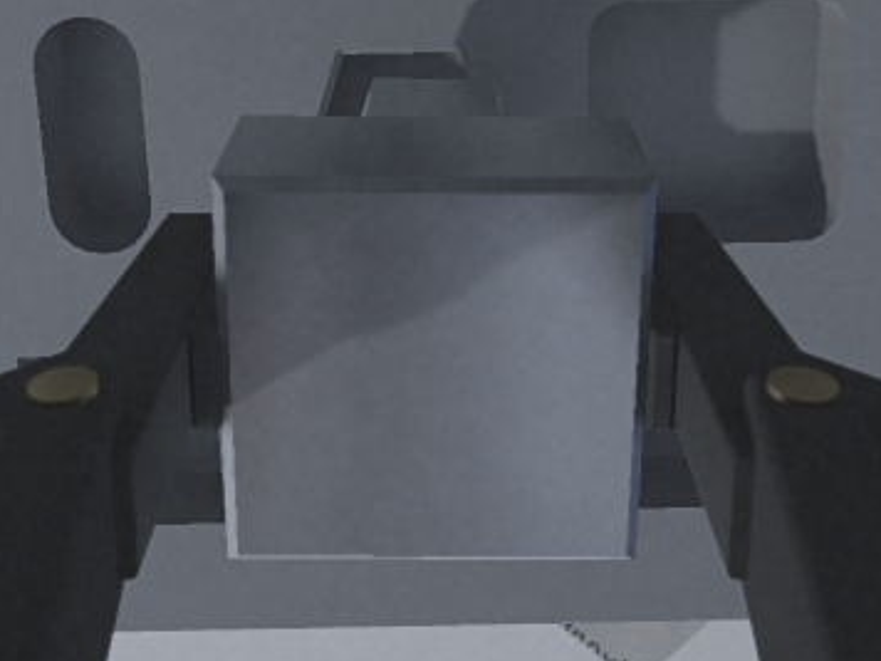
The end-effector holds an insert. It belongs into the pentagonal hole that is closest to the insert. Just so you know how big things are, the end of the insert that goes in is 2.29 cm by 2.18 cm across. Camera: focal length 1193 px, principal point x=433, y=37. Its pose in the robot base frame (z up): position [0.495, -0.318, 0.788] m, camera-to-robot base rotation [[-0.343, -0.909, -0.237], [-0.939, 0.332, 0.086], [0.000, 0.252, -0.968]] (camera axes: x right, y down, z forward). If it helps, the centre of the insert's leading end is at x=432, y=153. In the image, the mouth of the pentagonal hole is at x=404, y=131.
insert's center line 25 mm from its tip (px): x=433, y=239
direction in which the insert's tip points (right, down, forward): [0.00, -0.25, 0.97]
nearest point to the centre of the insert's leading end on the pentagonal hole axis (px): x=402, y=148
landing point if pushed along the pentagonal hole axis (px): x=432, y=136
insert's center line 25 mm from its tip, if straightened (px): x=433, y=239

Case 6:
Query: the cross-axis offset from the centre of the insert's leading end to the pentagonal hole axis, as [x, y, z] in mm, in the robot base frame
[1.8, 3.2, 0.0]

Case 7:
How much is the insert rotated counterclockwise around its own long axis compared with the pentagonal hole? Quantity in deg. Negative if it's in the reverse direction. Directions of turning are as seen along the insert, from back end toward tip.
-2

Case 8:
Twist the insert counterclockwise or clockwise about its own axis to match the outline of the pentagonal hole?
counterclockwise

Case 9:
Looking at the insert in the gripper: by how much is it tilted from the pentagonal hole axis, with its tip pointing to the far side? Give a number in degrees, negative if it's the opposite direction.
0

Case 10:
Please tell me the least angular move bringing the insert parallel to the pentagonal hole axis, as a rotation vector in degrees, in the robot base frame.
[0, 0, 0]

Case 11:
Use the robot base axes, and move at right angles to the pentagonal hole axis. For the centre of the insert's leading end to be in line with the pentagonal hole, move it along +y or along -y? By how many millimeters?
3.2 mm +y

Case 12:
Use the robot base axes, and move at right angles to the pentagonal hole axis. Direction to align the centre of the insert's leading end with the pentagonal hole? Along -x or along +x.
+x

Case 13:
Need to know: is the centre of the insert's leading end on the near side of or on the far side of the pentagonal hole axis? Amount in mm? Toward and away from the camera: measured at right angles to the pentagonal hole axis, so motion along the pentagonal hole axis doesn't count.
0.5 mm to the far side

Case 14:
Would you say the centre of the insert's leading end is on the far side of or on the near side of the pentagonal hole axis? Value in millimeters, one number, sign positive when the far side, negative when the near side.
0.5
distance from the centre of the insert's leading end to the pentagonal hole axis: 3.7 mm
